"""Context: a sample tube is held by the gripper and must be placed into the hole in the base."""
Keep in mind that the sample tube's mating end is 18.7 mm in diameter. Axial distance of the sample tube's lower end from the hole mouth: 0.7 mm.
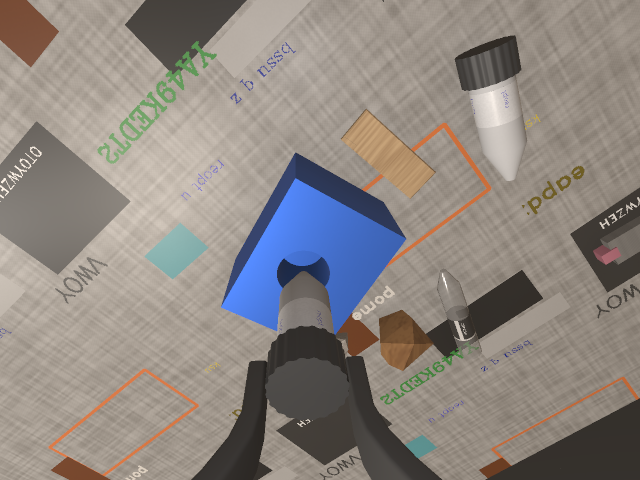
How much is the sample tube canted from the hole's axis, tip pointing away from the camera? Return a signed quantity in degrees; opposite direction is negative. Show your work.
Tip at (303, 275)
50 mm back along its center line: (306, 362)
If it were straight, that would be at (306, 362)
The difference has a component of 0.0 px farther from the camera
At about 2.57 px/mm, that's 0.0 / 2.57 = 0.0 mm
Its rear end leans asin(0.0 / 50) = 0° that way
Final answer: 0
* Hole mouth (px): (303, 274)
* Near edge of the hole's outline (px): (302, 250)
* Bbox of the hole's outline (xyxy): [276, 250, 329, 296]
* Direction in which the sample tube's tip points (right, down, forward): [-0.04, -0.42, 0.91]
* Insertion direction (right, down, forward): [-0.04, -0.42, 0.91]
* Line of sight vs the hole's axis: 31 deg
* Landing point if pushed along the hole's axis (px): (303, 275)
